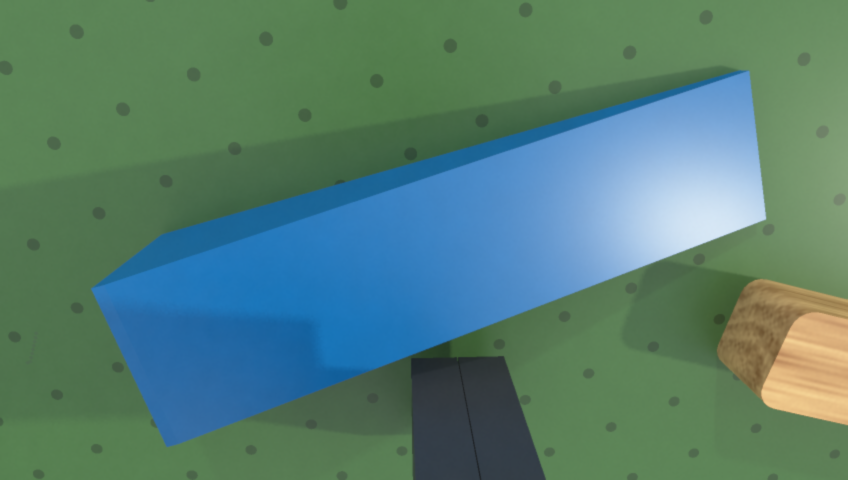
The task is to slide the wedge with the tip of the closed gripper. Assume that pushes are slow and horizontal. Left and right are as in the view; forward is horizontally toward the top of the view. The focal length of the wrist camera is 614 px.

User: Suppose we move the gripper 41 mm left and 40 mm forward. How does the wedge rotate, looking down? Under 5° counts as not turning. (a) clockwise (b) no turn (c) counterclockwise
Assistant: a
